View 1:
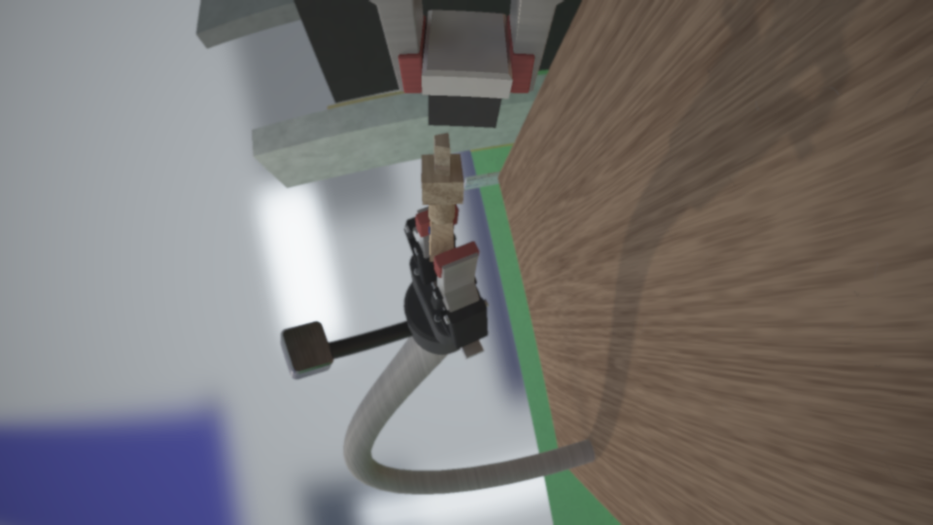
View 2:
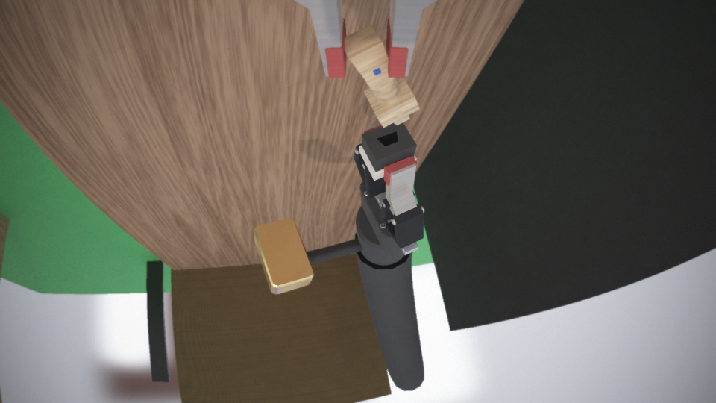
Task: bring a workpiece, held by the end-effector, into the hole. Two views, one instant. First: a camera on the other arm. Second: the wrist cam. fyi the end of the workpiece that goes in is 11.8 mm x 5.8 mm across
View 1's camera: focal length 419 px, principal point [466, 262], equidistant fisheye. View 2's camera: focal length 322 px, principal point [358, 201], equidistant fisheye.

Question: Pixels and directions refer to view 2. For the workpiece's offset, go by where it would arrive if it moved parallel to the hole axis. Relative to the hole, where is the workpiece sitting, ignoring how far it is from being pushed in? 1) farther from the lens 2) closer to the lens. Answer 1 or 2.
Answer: 2
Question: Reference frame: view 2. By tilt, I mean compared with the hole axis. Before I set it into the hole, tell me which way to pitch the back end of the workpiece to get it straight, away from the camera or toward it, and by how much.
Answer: Away from the camera by 10°
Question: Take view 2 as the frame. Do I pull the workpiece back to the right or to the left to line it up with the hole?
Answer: left
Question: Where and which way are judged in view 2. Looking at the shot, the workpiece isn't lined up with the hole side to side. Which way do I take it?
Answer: Left
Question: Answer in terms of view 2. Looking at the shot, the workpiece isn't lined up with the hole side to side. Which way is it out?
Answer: Right
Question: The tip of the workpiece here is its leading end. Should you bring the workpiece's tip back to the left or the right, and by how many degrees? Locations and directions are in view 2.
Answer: The left, 18°
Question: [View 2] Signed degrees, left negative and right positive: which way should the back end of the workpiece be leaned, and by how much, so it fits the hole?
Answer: +18°
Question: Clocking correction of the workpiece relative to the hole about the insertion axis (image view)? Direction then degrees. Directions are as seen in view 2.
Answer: CCW 4 deg
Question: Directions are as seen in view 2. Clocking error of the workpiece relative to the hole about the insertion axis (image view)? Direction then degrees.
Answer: CW 4 deg
